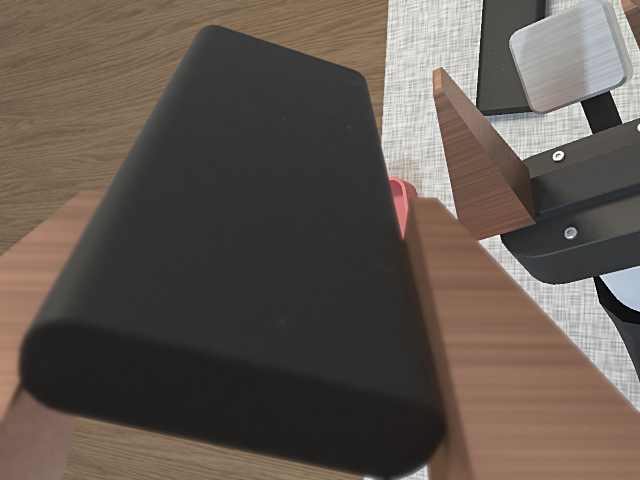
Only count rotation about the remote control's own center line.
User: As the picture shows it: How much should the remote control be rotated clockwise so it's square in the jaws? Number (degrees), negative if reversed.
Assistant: -17
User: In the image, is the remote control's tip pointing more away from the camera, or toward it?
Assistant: away
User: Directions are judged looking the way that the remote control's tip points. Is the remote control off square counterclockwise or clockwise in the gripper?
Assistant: clockwise
